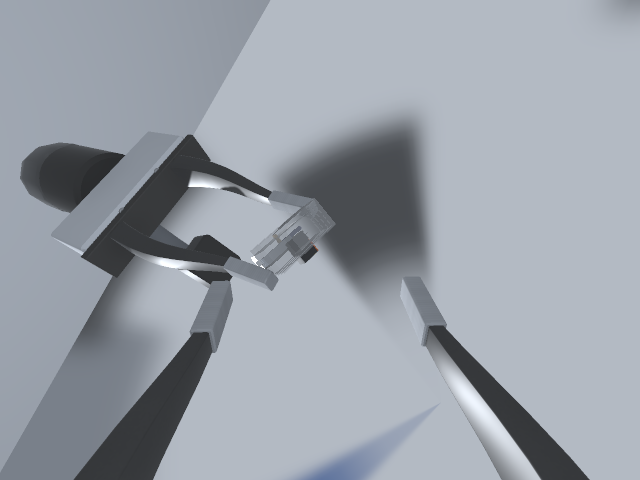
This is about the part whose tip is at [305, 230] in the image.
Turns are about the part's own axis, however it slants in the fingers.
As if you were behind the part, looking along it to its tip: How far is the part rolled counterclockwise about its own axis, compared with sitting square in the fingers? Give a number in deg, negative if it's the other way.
+17
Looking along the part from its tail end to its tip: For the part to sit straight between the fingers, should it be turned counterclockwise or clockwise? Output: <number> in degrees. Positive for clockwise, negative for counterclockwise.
+17
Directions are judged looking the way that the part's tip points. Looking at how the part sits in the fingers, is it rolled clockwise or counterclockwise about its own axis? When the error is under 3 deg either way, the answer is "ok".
Counterclockwise
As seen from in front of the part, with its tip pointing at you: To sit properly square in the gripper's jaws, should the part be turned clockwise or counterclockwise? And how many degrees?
17 deg counterclockwise
